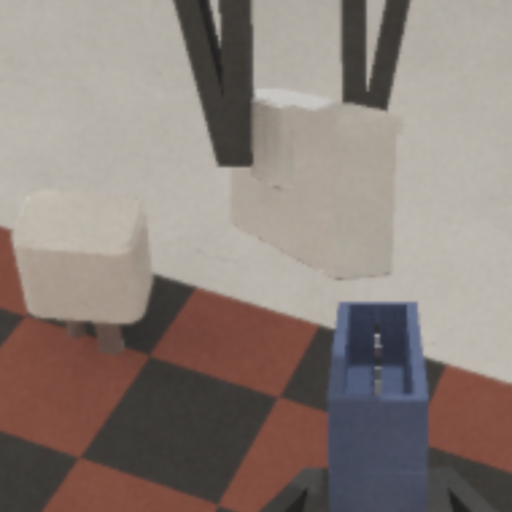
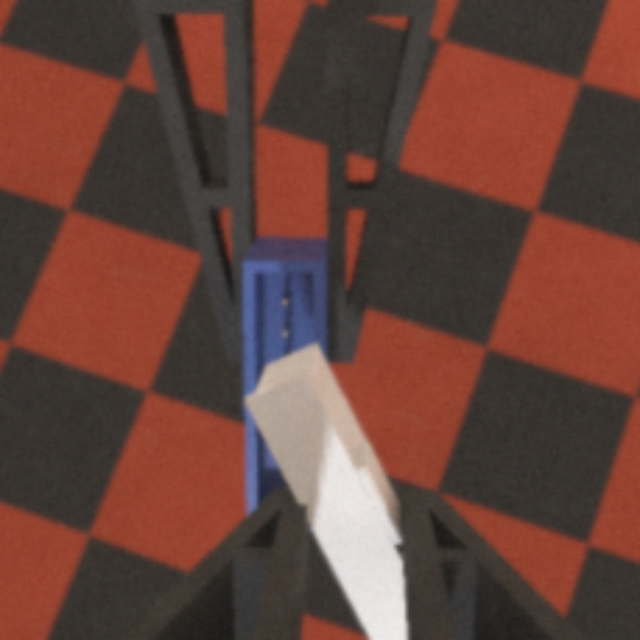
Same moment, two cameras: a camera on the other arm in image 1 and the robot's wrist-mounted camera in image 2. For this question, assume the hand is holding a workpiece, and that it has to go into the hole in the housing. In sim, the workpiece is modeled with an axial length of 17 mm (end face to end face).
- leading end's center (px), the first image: (304,248)
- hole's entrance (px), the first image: (377,344)
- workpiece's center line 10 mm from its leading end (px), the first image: (304,162)
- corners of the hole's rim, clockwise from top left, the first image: (348,304), (406,304), (414,394), (341,394)
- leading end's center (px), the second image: (350,469)
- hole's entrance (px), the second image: (284,399)
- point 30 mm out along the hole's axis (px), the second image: (267,474)
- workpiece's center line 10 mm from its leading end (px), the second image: (347,499)
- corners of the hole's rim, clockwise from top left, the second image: (254,272), (313,272), (313,520), (257,520)
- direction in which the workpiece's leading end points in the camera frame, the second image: [0.02, -0.29, 0.96]
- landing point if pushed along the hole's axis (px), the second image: (351,445)
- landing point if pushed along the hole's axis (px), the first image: (305,328)

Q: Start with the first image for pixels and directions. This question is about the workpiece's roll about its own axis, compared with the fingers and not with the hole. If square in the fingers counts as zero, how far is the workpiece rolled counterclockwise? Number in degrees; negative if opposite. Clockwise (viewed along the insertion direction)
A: 26

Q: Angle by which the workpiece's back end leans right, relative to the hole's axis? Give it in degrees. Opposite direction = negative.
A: 2

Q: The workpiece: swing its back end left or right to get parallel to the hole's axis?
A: left

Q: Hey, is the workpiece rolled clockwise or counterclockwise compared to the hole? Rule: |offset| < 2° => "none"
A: counterclockwise

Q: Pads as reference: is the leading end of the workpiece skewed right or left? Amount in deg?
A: 2° left

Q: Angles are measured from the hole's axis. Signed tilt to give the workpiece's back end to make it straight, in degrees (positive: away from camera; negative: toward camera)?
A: -2°

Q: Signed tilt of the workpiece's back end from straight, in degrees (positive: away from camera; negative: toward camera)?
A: +2°

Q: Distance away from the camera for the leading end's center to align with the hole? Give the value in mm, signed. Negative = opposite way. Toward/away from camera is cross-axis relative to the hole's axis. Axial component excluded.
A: -6.4

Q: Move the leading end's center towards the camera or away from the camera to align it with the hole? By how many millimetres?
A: 6.4 mm towards

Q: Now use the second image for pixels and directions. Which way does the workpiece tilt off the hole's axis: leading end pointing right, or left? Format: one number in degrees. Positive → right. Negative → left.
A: 1
